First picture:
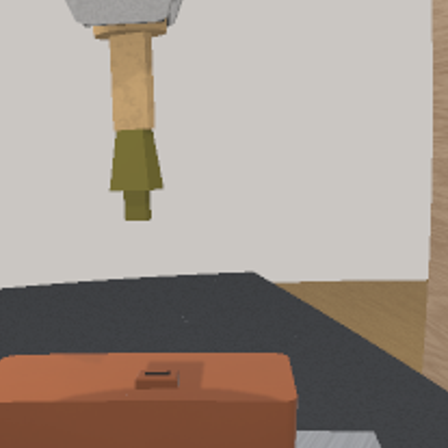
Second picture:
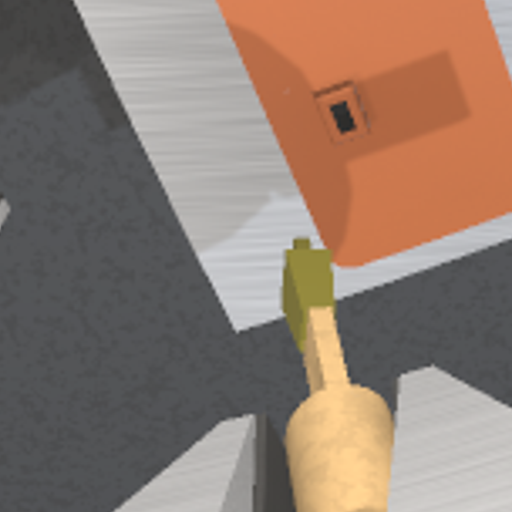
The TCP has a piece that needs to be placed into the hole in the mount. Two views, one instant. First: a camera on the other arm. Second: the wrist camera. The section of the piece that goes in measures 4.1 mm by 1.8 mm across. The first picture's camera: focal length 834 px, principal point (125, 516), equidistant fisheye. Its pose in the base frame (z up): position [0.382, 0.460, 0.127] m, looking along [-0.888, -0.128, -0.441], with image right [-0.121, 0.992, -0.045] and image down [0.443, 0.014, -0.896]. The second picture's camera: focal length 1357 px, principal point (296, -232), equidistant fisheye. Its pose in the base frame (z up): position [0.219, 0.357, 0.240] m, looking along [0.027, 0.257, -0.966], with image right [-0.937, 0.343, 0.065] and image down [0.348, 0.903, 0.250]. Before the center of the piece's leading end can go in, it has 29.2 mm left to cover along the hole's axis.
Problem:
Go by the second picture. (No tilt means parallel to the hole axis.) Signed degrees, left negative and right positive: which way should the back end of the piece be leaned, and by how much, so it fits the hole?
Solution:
-3°
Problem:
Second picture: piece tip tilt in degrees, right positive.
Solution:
-3
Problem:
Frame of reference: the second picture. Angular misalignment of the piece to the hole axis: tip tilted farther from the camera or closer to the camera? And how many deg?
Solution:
1° farther
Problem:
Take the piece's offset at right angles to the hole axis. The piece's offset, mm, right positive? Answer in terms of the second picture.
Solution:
-7.7 mm
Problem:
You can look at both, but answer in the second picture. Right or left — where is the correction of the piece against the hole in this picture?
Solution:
Right
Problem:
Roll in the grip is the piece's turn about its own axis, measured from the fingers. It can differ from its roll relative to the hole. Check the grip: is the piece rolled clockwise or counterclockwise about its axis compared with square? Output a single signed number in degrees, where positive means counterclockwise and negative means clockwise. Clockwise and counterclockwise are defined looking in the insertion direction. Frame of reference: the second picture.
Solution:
-24
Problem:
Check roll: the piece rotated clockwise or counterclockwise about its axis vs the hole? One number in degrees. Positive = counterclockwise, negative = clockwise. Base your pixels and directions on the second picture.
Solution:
-24
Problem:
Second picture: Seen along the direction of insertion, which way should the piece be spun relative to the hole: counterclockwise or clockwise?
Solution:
It should be spun counterclockwise.
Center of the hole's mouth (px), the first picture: (157, 373)
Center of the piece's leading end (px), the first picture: (138, 220)
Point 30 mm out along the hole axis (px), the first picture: (151, 211)
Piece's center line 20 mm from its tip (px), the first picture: (133, 102)
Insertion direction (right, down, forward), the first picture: [0.04, 0.90, 0.44]
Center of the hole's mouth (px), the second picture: (343, 117)
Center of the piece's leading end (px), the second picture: (300, 252)
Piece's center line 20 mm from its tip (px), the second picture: (323, 360)
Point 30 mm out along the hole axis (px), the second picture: (368, 245)
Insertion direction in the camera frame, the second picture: [-0.07, -0.25, 0.97]
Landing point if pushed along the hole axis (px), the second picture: (285, 126)
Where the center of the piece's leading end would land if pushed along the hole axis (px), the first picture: (144, 385)
